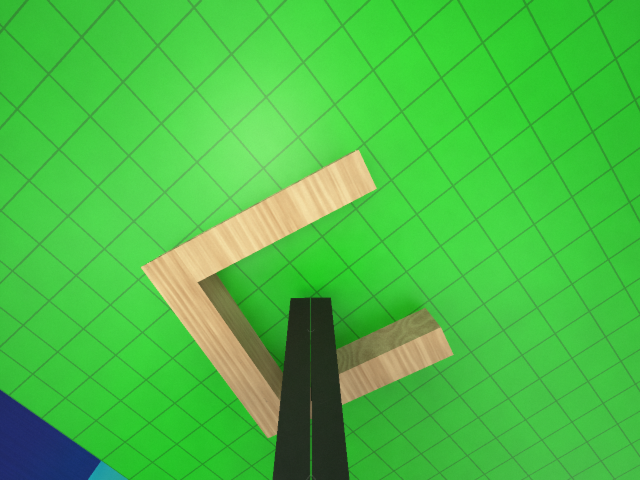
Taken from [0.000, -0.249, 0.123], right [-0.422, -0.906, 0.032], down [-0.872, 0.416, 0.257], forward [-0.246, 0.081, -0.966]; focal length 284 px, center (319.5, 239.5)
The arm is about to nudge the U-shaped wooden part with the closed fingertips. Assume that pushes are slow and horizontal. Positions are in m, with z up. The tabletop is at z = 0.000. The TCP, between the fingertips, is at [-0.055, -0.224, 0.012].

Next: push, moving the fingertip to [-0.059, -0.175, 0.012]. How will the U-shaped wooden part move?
It slides along with almost no turn.

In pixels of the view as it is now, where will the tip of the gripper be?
[219, 358]

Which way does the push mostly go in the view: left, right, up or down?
left

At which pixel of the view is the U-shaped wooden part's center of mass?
[287, 313]

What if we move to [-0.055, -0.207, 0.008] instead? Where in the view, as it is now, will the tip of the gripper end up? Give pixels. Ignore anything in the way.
[277, 317]

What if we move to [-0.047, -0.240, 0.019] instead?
[339, 284]
